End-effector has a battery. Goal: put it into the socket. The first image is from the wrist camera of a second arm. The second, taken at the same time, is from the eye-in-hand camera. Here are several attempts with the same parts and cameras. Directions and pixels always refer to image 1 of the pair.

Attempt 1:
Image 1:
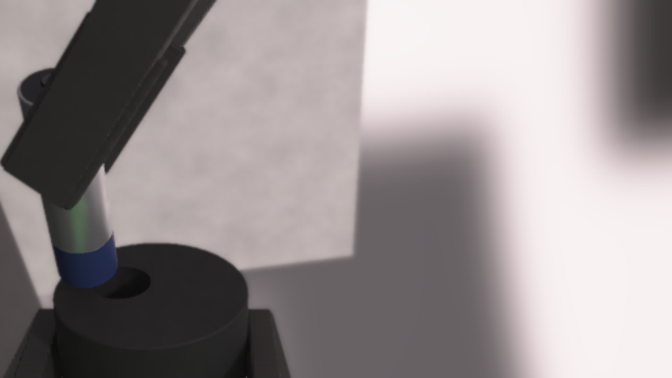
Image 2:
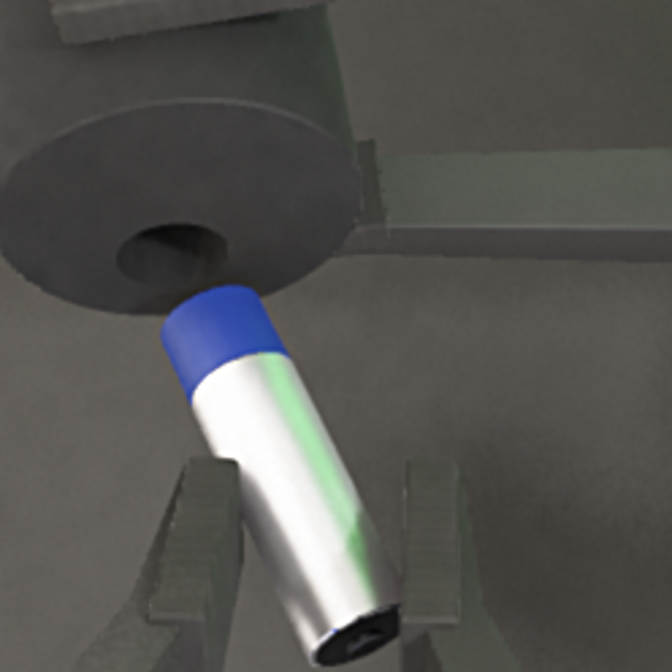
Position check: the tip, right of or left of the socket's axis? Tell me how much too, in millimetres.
7.5 mm left
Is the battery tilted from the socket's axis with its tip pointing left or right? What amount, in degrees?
3 degrees right
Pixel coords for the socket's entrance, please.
[120, 282]
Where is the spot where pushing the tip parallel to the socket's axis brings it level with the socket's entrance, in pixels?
[90, 288]

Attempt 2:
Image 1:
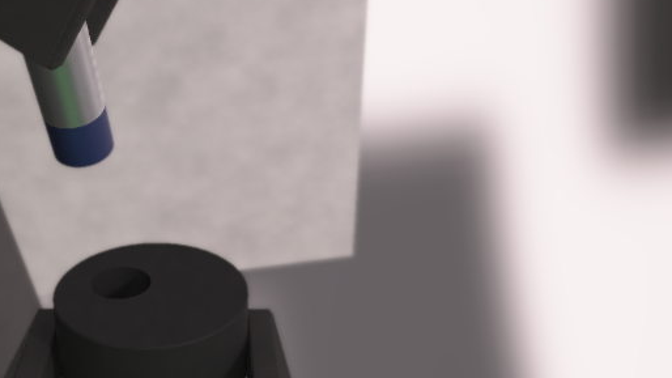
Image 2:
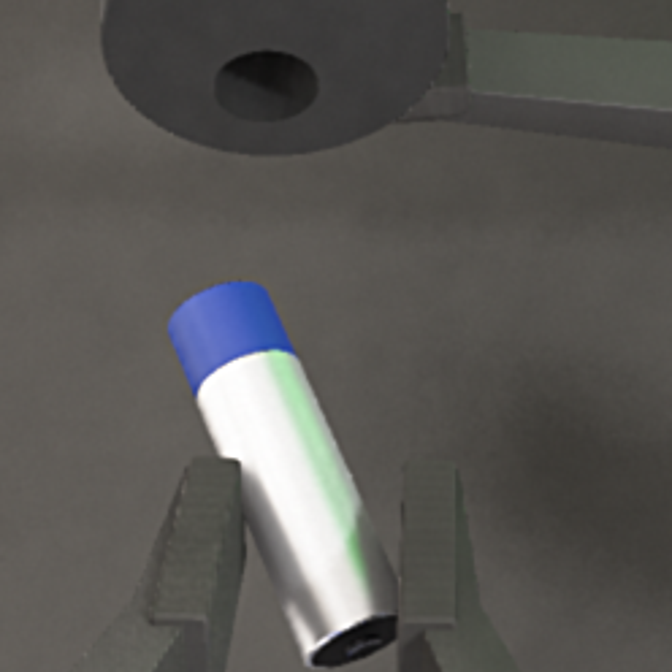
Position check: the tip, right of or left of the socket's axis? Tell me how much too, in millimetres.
6.2 mm left
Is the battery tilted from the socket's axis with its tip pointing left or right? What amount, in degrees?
8 degrees right
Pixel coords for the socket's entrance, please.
[120, 282]
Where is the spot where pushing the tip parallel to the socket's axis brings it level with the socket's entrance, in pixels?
[94, 262]
